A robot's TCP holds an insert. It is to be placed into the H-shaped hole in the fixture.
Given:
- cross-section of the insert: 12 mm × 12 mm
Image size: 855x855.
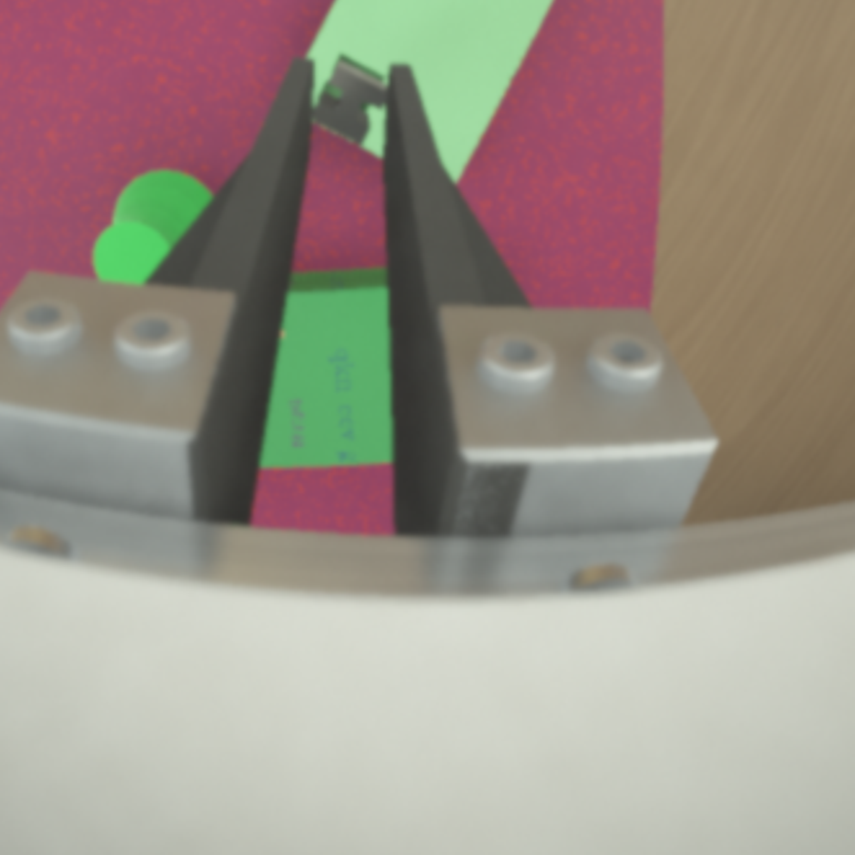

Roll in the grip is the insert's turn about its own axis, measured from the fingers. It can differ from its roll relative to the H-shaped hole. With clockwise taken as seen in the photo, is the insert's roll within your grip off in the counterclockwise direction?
No
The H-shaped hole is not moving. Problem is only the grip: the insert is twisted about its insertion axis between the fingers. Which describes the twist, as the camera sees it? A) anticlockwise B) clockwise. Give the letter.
B
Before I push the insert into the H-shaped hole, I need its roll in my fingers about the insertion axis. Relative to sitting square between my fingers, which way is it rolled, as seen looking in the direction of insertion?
Clockwise
